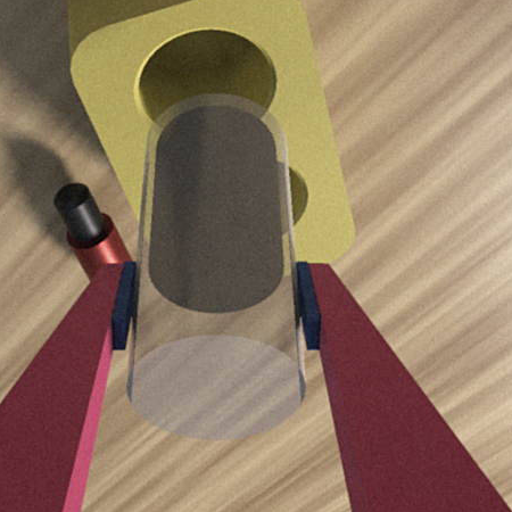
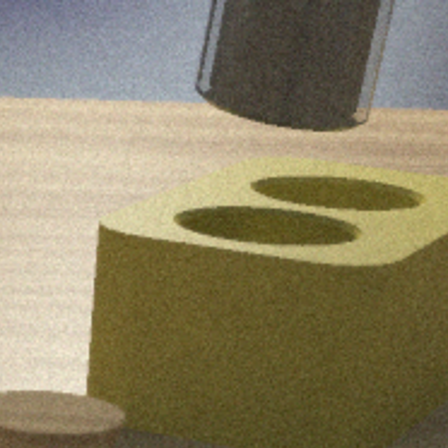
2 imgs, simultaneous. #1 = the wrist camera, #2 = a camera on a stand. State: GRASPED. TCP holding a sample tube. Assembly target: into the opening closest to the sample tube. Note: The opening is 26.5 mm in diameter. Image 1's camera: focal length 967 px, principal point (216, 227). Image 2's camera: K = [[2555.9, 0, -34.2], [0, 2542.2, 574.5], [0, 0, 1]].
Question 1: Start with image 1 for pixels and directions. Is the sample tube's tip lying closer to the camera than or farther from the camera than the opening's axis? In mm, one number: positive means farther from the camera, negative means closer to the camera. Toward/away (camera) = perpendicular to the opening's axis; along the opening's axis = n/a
0

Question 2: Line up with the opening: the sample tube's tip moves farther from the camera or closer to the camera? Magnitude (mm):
0 mm

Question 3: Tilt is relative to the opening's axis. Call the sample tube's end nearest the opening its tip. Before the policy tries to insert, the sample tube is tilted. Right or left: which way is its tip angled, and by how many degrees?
Right, 7 degrees

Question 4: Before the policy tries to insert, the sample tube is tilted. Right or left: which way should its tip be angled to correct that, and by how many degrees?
Left, 7 degrees

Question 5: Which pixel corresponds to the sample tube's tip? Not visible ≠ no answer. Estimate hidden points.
(216, 146)

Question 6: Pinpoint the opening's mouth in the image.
(205, 89)

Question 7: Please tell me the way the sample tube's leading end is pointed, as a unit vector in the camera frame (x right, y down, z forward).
[0.00, -0.71, 0.71]

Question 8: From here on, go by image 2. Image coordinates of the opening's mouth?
(267, 225)

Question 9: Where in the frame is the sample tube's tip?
(280, 108)

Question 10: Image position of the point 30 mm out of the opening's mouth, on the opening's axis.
(287, 23)

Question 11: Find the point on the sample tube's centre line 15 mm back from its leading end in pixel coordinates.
(301, 8)

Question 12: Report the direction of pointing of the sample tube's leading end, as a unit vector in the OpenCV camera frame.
[-0.15, 0.90, 0.41]

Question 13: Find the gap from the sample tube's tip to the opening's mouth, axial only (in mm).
18 mm

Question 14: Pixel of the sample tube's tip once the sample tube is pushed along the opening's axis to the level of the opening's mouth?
(268, 225)

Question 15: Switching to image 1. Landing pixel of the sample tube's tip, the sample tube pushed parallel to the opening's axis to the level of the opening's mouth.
(204, 89)

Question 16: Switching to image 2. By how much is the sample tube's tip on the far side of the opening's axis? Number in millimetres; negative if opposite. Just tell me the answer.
0
